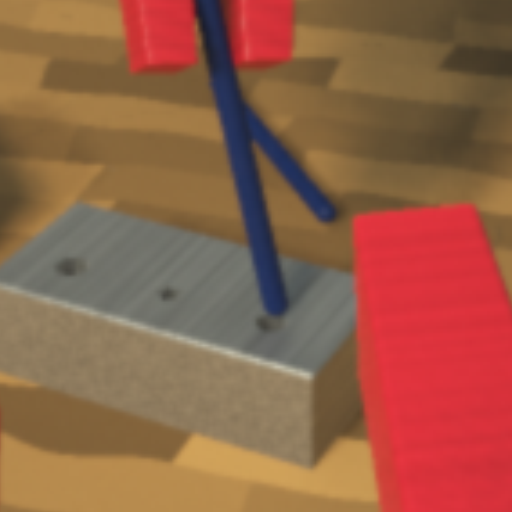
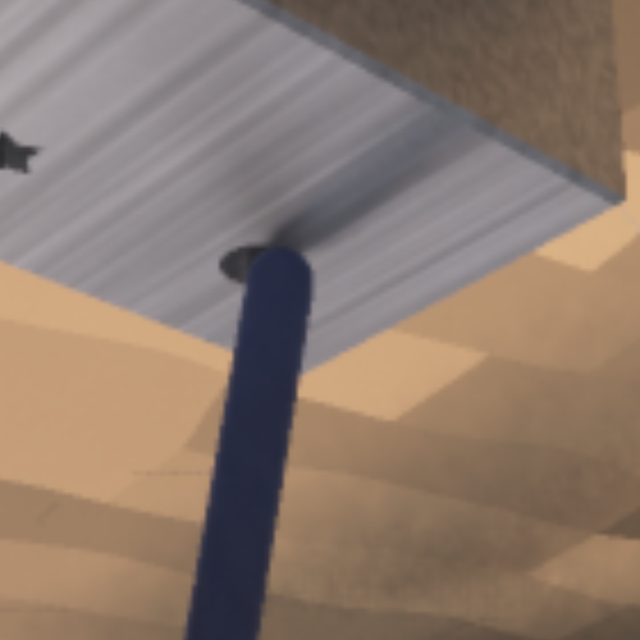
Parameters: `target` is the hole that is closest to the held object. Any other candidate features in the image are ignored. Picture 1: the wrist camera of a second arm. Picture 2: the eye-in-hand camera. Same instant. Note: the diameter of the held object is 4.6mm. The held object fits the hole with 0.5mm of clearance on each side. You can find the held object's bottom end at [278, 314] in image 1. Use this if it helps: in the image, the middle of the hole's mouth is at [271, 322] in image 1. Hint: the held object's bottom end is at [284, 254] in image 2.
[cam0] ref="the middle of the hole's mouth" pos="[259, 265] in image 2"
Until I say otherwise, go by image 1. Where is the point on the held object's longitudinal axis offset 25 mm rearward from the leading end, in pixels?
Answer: [249, 190]
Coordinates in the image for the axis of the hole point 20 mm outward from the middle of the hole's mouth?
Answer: [270, 225]
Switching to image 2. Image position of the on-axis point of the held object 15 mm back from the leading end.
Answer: [253, 445]
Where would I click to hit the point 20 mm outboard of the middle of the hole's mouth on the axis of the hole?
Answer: [266, 539]
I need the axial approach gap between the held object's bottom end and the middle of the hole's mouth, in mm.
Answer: 0.2
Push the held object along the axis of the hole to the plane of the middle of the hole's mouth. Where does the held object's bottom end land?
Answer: [284, 251]
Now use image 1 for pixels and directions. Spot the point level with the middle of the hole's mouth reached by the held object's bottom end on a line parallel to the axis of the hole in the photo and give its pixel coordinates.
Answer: [278, 315]
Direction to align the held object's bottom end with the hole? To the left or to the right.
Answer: Left
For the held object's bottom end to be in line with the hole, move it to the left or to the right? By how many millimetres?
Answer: 1.2 mm left
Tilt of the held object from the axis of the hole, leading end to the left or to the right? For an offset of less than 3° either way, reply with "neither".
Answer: Right
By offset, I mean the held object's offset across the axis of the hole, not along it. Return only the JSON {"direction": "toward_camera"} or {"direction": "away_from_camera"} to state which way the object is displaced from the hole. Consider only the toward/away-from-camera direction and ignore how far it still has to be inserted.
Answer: {"direction": "away_from_camera"}
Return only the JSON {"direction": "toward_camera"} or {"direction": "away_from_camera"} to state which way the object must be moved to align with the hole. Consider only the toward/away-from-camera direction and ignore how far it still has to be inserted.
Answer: {"direction": "toward_camera"}
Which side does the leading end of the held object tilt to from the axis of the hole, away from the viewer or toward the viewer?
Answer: Toward
